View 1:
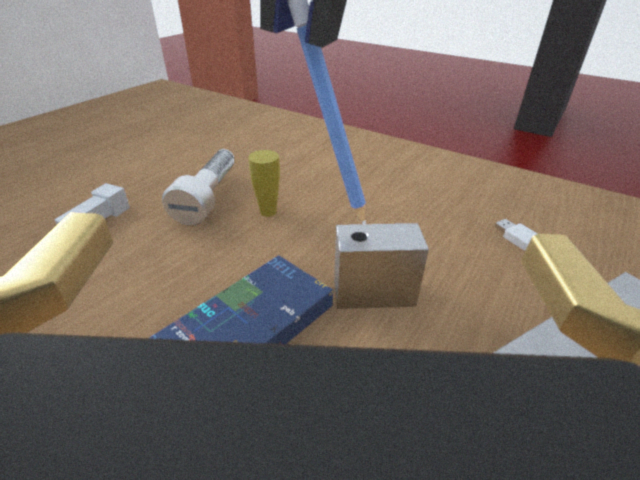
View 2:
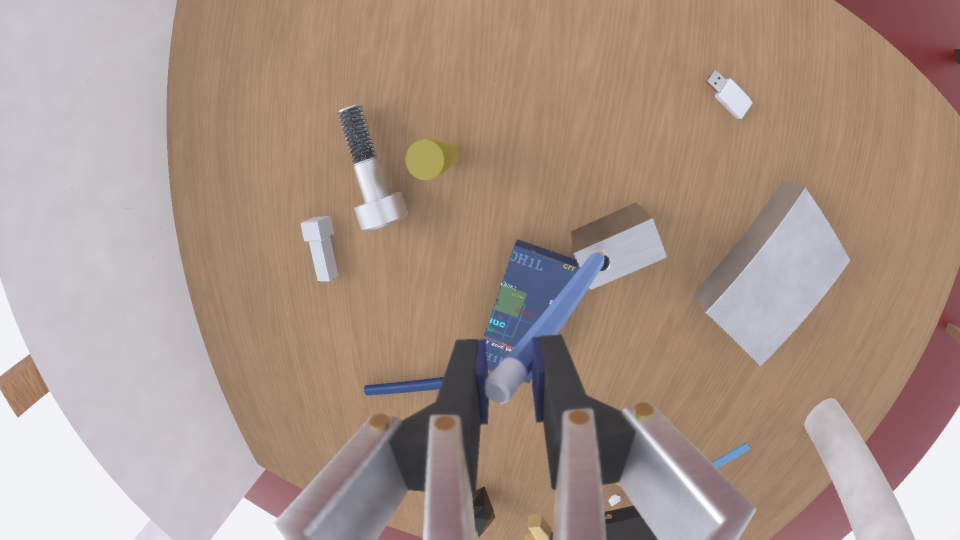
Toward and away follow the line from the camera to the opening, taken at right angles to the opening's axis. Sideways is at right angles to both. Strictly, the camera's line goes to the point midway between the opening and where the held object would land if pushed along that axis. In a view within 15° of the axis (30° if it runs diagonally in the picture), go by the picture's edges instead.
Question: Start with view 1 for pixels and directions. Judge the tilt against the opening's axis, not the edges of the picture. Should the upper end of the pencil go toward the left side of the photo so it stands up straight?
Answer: No
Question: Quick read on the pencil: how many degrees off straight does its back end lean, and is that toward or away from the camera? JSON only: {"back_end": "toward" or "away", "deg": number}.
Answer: {"back_end": "away", "deg": 5}
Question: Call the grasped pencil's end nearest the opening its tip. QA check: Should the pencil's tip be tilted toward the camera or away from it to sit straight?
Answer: The tip should be tilted 5° away from the camera.
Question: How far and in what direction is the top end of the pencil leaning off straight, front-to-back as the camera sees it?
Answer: 5° away from the camera
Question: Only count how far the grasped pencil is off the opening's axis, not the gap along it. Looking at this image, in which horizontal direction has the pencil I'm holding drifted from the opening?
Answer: To the right.
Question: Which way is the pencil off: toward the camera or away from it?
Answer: Away from the camera, 8.3 mm.
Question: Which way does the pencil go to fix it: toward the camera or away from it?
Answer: Toward the camera, 8.3 mm.
